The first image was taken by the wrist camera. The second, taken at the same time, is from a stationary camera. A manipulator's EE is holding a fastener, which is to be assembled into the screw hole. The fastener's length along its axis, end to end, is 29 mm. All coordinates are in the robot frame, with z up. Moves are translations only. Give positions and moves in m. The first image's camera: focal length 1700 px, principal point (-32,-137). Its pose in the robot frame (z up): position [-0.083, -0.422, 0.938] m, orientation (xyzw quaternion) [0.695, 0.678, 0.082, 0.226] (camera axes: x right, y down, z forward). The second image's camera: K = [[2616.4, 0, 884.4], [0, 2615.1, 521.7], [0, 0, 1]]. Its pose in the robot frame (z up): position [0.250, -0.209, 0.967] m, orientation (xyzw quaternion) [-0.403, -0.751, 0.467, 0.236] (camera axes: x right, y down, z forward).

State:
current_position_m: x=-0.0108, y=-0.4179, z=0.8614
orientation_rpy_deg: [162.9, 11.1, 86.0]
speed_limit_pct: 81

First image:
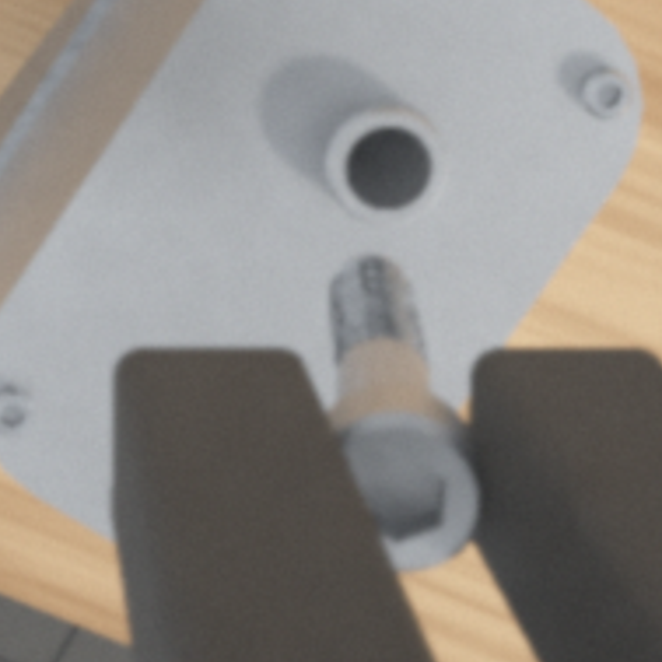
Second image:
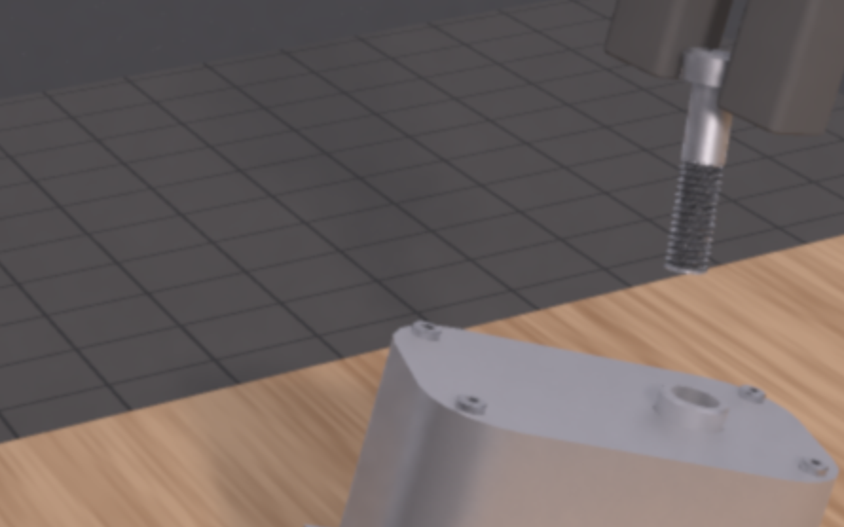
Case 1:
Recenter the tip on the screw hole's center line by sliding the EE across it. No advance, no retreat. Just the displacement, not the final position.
x=-0.0032, y=0.0051, z=-0.0021
